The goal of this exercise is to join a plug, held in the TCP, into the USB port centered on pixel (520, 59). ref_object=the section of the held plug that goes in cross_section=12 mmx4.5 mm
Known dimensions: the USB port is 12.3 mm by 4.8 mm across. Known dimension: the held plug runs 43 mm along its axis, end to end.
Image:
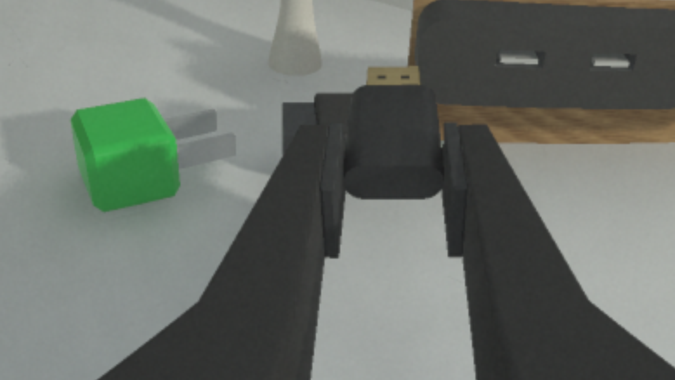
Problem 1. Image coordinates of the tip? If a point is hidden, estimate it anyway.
(393,74)
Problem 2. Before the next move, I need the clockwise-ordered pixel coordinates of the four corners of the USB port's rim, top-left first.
(498,49), (545,51), (542,68), (495,66)
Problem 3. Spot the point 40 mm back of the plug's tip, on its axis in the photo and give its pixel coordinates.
(393,174)
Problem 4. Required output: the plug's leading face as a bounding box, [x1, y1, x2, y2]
[367, 65, 419, 83]
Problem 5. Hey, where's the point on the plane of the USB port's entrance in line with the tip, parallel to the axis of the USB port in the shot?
(393,58)
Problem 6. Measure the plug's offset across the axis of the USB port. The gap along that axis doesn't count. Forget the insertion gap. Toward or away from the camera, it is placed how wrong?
Too much toward the camera
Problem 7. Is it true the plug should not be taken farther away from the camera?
No
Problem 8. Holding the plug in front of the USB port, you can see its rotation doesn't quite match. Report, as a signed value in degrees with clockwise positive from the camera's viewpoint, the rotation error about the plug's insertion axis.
-5 degrees
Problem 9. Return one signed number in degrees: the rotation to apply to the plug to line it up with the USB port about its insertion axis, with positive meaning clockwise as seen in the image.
5
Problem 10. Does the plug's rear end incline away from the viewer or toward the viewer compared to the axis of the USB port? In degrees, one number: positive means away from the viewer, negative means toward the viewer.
0
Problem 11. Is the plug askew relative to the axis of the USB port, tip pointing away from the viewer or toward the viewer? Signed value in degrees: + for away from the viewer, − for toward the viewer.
0
